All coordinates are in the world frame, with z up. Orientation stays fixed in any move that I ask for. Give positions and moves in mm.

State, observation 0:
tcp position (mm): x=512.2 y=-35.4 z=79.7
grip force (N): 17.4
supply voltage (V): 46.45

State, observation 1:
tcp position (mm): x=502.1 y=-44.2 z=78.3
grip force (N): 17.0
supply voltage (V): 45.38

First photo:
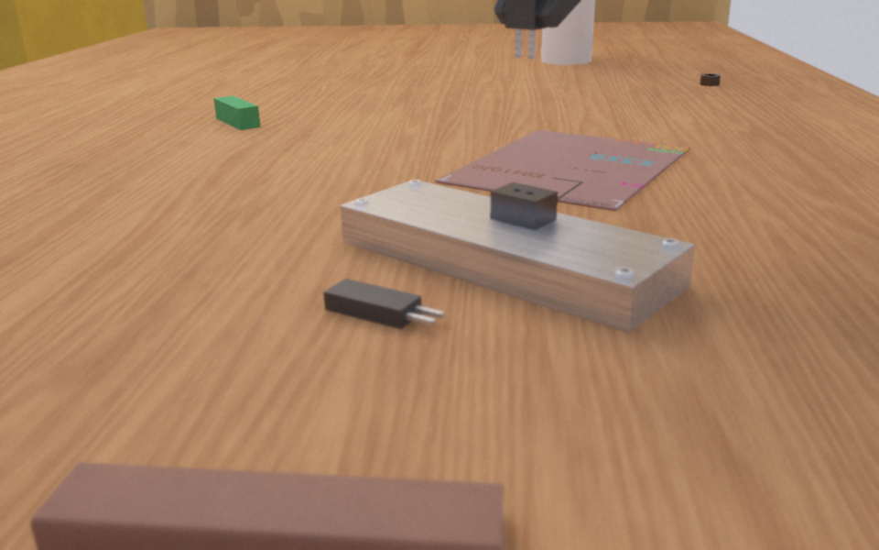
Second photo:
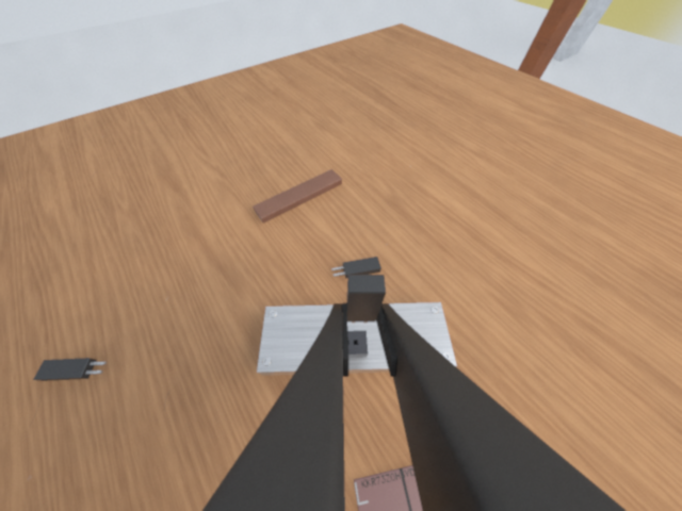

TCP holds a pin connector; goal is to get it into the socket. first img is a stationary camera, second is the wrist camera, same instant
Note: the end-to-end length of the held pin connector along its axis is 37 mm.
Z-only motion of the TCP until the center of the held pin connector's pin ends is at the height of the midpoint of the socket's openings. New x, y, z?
x=502.1 y=-44.2 z=35.7
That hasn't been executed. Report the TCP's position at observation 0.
x=512.2 y=-35.4 z=79.7
